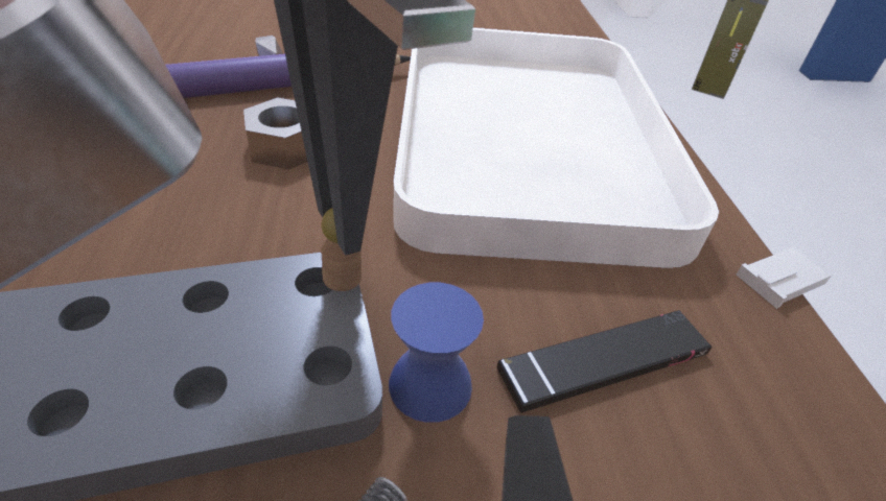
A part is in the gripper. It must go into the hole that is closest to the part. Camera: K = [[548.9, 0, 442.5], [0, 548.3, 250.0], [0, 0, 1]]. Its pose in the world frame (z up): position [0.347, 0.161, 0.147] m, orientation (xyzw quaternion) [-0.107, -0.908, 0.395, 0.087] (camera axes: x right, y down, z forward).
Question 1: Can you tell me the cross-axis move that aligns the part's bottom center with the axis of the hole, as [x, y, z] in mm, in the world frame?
[8.8, -0.5, 0.0]
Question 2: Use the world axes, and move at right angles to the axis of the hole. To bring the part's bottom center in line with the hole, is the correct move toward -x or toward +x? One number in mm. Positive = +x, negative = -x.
+8.8
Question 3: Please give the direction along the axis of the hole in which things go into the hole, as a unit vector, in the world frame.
[0.00, 0.00, -1.00]
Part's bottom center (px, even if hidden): [342, 277]
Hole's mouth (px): [316, 281]
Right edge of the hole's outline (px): [337, 279]
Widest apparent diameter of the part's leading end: 36 px
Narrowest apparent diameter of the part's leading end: 26 px
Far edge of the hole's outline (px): [315, 267]
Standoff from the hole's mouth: 0.6 mm
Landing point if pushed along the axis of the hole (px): [342, 278]
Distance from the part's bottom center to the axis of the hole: 8.8 mm
